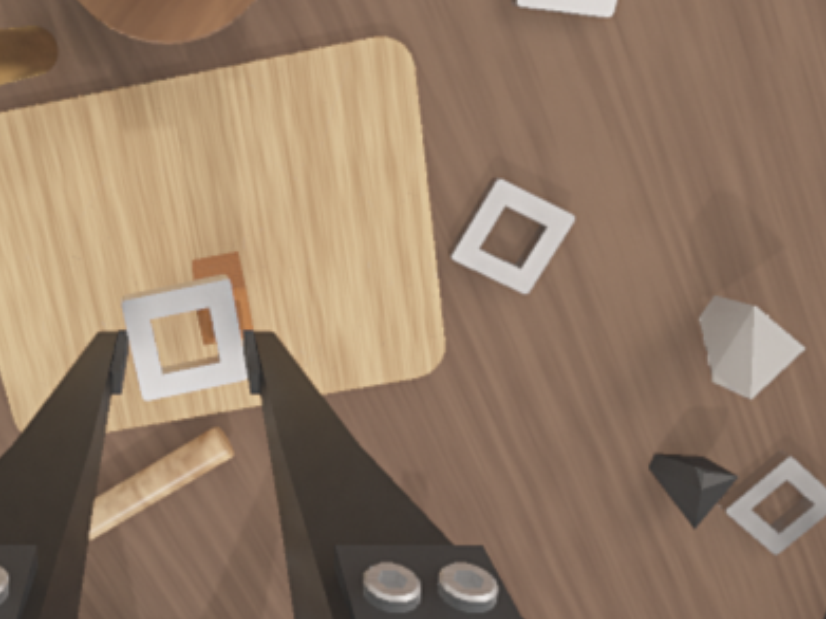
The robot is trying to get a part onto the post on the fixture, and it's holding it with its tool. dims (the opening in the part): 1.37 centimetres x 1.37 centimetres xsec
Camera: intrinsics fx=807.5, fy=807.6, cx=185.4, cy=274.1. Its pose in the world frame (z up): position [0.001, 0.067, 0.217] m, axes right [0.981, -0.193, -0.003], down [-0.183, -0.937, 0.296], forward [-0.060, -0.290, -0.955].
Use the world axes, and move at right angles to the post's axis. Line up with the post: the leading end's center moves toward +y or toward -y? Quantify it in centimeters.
-y, 0.1 cm
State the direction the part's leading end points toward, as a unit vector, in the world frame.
[-0.08, 0.00, -1.00]
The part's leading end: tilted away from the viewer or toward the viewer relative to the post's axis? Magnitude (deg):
away, 1°
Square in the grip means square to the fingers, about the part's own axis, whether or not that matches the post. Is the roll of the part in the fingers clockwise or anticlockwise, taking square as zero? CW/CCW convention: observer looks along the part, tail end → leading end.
anticlockwise
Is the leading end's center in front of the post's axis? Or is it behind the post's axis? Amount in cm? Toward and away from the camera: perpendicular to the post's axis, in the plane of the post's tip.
behind, 0.1 cm
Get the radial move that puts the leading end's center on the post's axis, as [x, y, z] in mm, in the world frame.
[9.5, -0.6, 0.0]
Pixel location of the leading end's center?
(184, 334)
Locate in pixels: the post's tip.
(224, 319)
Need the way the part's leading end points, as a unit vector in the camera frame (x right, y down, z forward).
[-0.07, -0.28, 0.96]
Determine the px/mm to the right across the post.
4.2
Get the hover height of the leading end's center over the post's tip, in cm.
0.6 cm
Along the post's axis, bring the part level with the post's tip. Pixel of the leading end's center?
(184, 324)
